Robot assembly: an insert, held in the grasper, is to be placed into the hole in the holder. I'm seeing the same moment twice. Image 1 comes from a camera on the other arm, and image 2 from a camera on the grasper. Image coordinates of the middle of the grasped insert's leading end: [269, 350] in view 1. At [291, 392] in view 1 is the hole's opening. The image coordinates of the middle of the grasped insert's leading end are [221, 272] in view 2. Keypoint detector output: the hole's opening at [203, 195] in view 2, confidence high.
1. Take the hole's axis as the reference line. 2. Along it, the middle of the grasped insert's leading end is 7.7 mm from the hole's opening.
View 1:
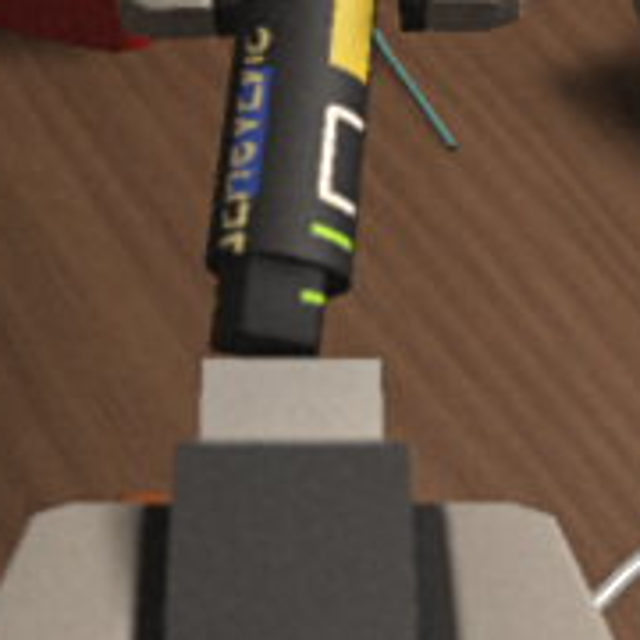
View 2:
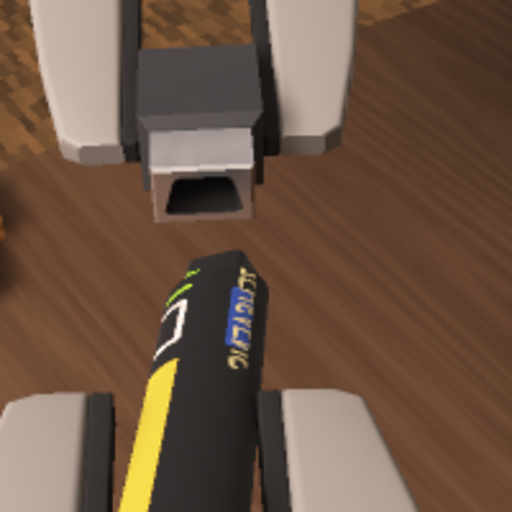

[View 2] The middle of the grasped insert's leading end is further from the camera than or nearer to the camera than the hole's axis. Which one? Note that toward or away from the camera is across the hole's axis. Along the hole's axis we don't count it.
Further

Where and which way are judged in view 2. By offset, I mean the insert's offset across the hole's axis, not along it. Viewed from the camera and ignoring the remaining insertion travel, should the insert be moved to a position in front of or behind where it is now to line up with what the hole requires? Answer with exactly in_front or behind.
in_front

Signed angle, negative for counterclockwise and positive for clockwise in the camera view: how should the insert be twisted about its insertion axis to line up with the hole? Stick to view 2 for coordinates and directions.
16°

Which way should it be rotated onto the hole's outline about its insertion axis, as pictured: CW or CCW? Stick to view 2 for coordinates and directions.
CW

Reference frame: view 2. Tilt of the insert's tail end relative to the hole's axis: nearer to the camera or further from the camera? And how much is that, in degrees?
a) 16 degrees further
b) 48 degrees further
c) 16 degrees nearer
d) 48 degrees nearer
c

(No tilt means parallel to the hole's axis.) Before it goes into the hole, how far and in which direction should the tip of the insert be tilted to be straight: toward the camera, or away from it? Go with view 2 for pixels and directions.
16° toward the camera

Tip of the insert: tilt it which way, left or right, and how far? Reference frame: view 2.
6° to the left
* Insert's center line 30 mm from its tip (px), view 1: [307, 13]
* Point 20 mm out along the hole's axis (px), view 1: [291, 184]
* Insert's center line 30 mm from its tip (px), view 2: [197, 427]
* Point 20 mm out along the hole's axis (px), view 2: [208, 322]
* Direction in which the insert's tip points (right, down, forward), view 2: [0.12, -0.57, 0.81]
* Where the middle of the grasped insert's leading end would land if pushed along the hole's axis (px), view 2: [219, 227]
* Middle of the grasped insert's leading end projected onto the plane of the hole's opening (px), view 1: [268, 435]
